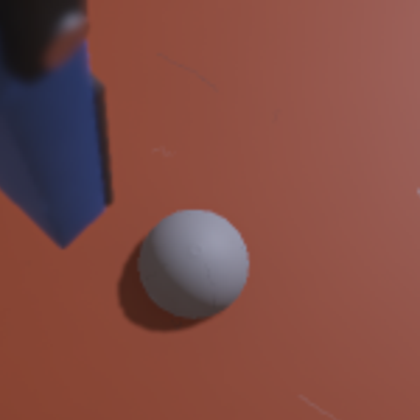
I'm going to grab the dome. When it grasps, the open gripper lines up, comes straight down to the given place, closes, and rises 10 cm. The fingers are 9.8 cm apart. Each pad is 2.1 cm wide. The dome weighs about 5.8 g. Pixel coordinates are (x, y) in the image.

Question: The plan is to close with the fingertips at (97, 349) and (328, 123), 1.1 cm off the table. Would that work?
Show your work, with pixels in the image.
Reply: Way in: clear.
The fingers overlap it by 0.6 cm from their tips.
They meet a corner or a slope.
That's too steep for friction to hold.
Answer: No
